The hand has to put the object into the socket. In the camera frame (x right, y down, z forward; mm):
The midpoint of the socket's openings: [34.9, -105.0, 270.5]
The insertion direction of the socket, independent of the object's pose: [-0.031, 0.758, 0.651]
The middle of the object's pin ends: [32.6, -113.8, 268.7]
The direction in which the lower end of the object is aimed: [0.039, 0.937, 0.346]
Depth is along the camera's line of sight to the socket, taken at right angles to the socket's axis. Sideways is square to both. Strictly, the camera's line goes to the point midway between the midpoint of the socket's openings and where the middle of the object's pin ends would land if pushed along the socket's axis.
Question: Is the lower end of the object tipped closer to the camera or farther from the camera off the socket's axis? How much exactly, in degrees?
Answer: Closer, 20°

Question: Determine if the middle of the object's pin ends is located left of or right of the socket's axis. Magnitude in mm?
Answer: Left, 3.1 mm

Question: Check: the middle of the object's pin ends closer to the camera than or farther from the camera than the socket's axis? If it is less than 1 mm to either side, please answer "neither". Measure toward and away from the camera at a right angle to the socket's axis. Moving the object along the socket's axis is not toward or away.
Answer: Farther

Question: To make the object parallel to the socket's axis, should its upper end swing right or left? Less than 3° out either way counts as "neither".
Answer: Right
